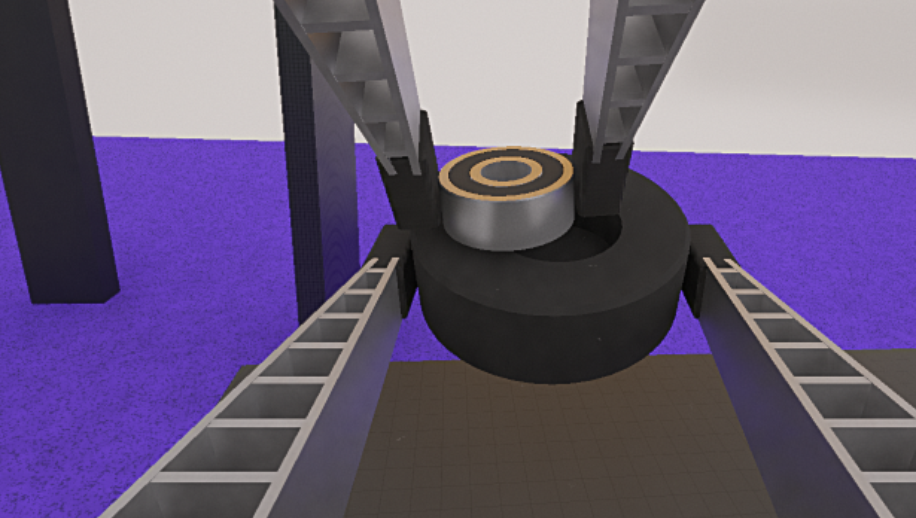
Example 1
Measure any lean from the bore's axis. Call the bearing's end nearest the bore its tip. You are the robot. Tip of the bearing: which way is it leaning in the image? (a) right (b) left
a

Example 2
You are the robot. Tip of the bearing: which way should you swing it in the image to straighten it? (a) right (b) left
b

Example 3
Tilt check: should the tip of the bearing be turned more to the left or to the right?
left

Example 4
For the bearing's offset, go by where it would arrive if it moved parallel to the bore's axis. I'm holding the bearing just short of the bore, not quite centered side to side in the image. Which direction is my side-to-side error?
Leftward.

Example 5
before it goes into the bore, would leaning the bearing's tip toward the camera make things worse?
yes
